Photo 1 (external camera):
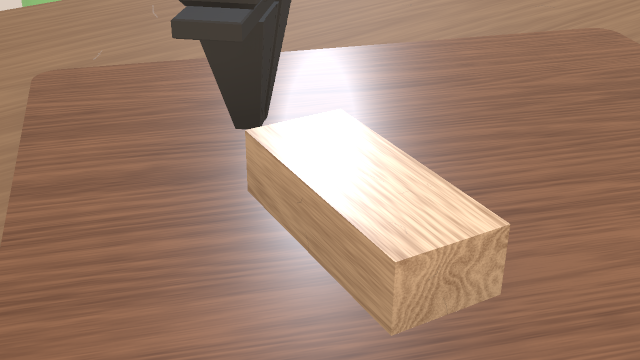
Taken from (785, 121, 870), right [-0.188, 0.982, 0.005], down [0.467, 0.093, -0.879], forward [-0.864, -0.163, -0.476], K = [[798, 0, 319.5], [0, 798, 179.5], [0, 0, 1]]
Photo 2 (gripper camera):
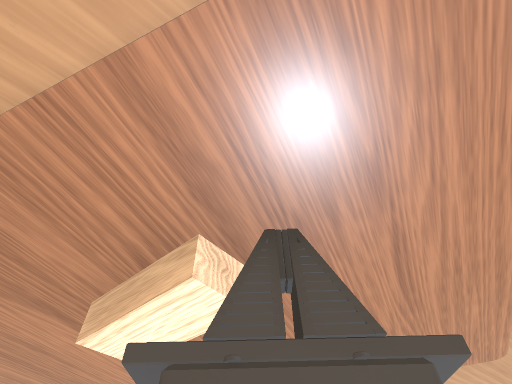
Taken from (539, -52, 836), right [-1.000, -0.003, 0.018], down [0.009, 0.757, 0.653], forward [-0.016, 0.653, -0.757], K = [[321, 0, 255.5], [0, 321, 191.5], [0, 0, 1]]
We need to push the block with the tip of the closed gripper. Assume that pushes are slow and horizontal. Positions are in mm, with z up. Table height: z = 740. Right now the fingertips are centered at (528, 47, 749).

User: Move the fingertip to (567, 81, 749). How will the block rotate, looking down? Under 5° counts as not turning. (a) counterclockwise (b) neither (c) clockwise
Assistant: b
